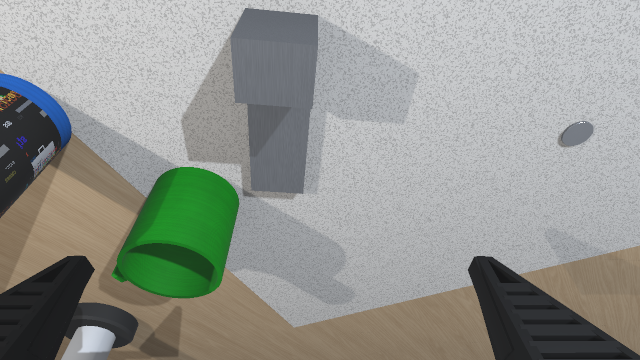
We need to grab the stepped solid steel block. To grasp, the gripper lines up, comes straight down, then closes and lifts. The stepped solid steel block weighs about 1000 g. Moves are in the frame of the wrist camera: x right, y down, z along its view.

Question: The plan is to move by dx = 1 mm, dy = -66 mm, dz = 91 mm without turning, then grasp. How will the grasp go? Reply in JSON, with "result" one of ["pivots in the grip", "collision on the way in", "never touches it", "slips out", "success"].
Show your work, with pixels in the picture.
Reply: Open fingertips: (200, 101) and (400, 102)
Their height above the table: 61 mm
Way in: clear.
Between the pads: nothing. They close 11 mm short of it.
Answer: {"result": "never touches it"}

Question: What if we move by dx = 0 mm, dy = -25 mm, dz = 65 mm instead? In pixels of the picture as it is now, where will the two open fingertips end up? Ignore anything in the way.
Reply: (181, 176) and (411, 177)

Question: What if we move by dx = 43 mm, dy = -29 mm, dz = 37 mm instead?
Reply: (264, 164) and (541, 165)

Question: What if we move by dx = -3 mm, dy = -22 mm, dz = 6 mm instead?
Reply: (93, 183) and (450, 184)

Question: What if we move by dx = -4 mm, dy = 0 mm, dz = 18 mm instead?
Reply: (113, 249) and (435, 250)

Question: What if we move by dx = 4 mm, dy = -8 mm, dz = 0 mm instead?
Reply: (104, 234) and (484, 235)

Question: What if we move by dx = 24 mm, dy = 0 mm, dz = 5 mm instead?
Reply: (183, 258) and (543, 258)

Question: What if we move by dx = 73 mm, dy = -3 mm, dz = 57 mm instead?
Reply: (339, 224) and (580, 225)

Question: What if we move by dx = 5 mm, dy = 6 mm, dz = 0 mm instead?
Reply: (109, 284) and (489, 284)
